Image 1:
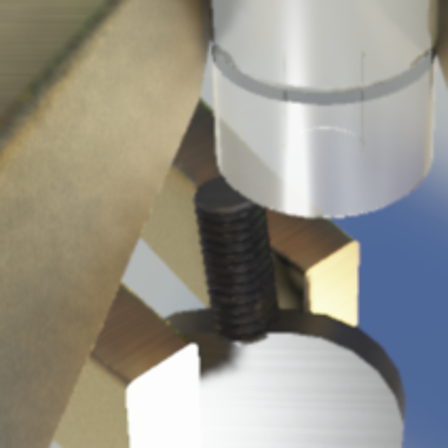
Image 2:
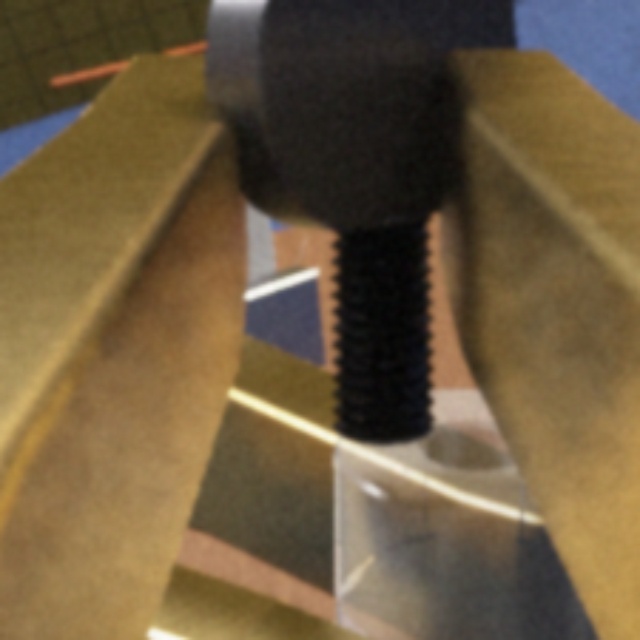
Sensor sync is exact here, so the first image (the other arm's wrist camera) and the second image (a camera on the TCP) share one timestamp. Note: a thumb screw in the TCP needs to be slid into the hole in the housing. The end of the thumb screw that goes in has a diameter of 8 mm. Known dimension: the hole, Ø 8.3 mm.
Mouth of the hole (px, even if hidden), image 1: (324, 152)
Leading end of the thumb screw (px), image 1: (227, 190)
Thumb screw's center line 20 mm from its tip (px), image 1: (250, 346)
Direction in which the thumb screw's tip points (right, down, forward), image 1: [-0.11, -0.95, -0.29]
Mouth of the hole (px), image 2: (474, 444)
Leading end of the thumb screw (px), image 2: (384, 431)
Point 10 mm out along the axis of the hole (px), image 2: (476, 330)
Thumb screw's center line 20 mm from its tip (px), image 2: (380, 172)
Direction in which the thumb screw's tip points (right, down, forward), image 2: [0.02, 1.00, 0.10]
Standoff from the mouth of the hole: 4.7 mm
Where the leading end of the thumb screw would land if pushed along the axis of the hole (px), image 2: (384, 487)
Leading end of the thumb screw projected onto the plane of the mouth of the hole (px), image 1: (225, 154)
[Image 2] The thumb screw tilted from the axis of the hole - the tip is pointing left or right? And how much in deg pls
1 deg right
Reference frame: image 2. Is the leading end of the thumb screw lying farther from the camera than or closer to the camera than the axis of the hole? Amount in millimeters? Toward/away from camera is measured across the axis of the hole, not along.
7.8 mm closer
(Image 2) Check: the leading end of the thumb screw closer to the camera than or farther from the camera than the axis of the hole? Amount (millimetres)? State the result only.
7.8 mm closer
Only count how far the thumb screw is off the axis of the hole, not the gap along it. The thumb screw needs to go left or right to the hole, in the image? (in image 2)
Right
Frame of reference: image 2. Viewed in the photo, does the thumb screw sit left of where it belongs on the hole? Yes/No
Yes
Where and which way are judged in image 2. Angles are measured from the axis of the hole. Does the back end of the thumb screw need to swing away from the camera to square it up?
No
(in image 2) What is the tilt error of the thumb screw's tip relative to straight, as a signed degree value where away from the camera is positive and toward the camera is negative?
-8°
